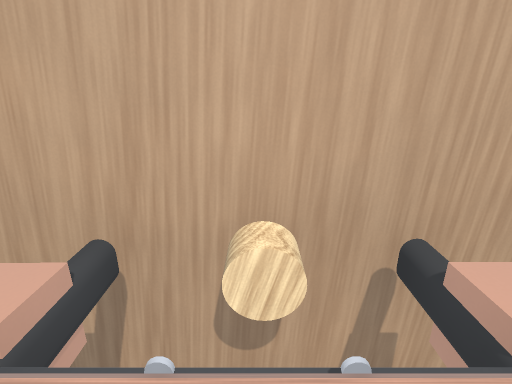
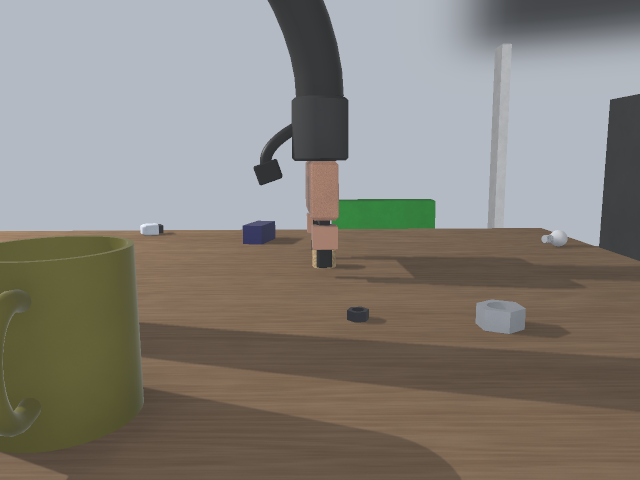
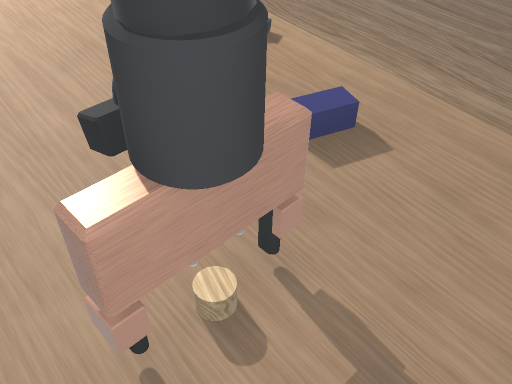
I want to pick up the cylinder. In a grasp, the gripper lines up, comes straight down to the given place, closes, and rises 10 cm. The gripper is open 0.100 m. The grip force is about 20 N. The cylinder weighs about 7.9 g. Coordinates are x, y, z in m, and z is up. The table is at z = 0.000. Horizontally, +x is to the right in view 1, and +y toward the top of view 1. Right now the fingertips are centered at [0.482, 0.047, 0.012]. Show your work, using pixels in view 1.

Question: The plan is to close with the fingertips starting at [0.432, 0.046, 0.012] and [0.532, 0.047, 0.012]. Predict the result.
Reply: Open fingertips: [117, 260] and [397, 259]
Their height above the table: 0.012 m
Way in: clear.
The fingers overlap it by 0.009 m from their tips.
Width at the pads: 0.027 m
Once gripped, the pads press on it about 5° from head-on.
Weight: about 7.9 g
Center of mass: [263, 268], 0.004 m horizontally from the middle of where it's gripped
The pads can hold that.
Answer: It's held firmly, and lifts cleanly.
